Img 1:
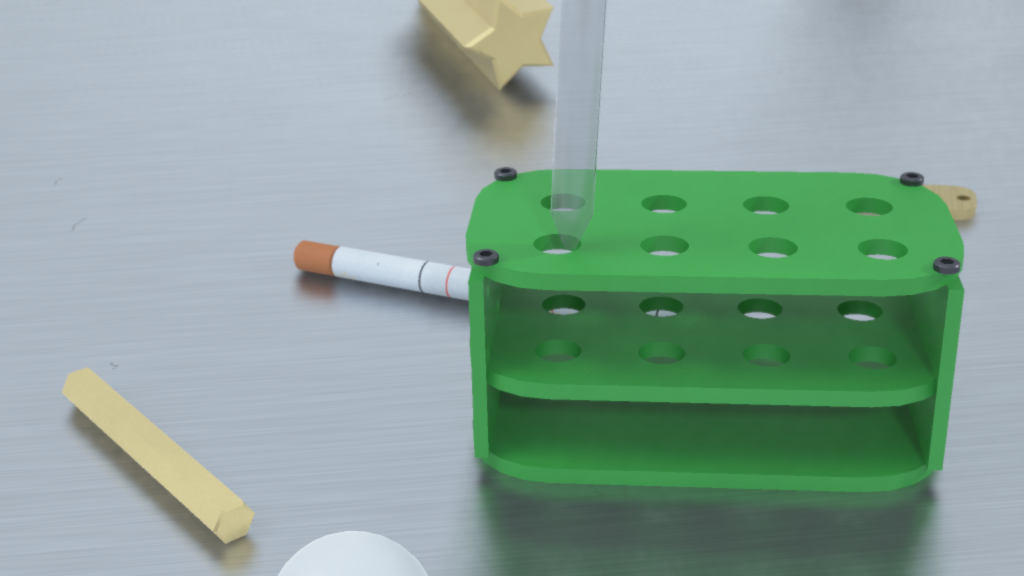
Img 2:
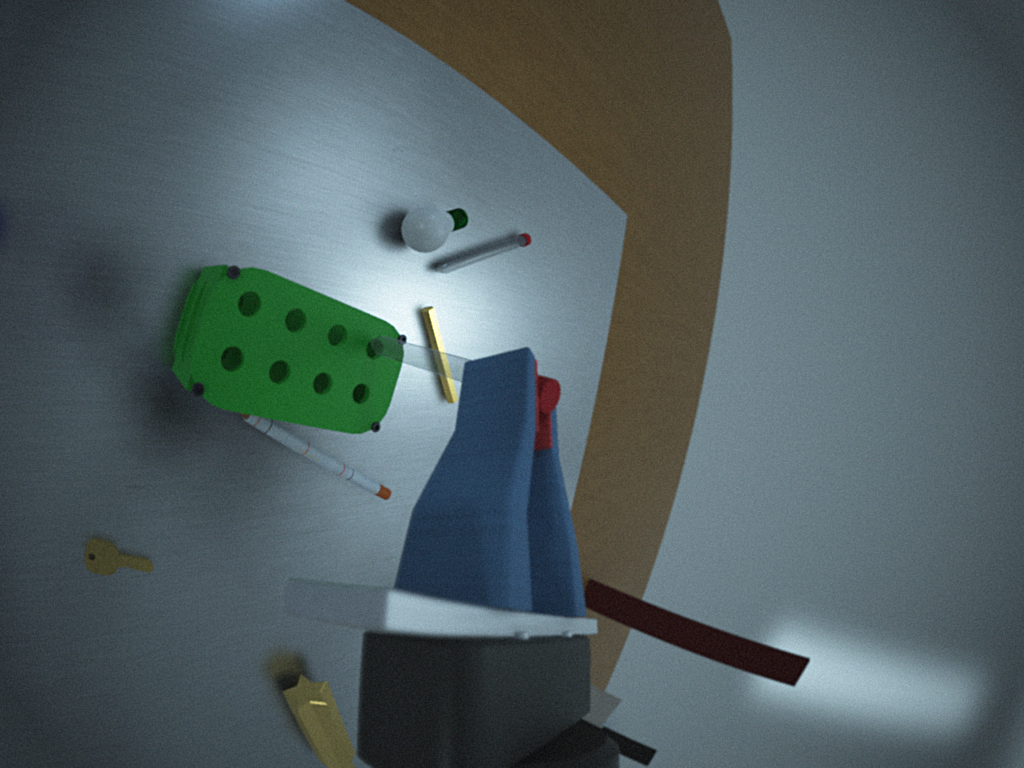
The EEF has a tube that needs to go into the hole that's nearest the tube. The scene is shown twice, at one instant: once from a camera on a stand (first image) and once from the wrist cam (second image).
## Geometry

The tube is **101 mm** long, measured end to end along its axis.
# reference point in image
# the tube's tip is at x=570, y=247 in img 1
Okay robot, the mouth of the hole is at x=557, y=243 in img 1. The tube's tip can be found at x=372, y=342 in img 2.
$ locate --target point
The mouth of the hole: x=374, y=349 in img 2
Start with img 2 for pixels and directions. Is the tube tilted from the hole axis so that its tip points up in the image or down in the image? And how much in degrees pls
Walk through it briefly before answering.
Tip at x=372, y=342
50 mm back along its center line: x=440, y=363
If it were straight, that would be at x=447, y=361
The difference has a component of 3.7 px down in the image
At about 2.66 px/mm, that's 3.7 / 2.66 = 1.4 mm
Its back end leans asin(1.4 / 50) = 2° that way, so its tip points up in the image
So: 2° up
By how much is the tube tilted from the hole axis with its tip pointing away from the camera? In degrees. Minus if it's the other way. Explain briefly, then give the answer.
If it were straight, the tube would be seen about 35° from end-on
It's seen about 32° from end-on
Its back end leans 35 - 32 = 3° towards the camera, so its tip points away from the camera
So: +3
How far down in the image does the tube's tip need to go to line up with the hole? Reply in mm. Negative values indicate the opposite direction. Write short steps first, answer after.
Tip at x=372, y=342, hole at x=374, y=349
Gap along the axis ≈ 0.2 mm
Pushed straight in, it lands at x=372, y=342
Its miss has a component of 5.6 px up in the image
Scale that way ≈ 2.17 px/mm
Offset = 5.6 / 2.17 = 2.6 mm
So: +2.6
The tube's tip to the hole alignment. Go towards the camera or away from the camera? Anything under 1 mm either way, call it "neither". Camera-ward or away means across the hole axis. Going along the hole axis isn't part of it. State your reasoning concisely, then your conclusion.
Img 2: tip at x=372, y=342, hole at x=374, y=349
Img 1: tip at x=570, y=247, hole at x=557, y=243
Let g be the gap along the axis, d the offset away from img 2's camera, and s the offset downward in img 2
s ≈ -2.6 mm
In img 2 it looks -1.9 mm out along the axis: 0.59 g + 0.81 d + 0.01 s = -1.9
In img 1 it looks -0.9 mm out along the axis: 0.91 g - 0.01 d + 0.41 s = -0.9
Solving: g = 0.2 mm, d = -2.4 mm
So: away
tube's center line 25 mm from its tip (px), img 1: x=576, y=129
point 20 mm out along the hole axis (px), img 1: x=556, y=151
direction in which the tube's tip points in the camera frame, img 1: [-0.04, 0.91, 0.41]
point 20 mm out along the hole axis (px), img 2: x=401, y=355
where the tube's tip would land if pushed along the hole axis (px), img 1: x=570, y=248
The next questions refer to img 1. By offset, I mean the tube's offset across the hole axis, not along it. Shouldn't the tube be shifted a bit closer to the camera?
No
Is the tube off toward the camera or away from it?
toward
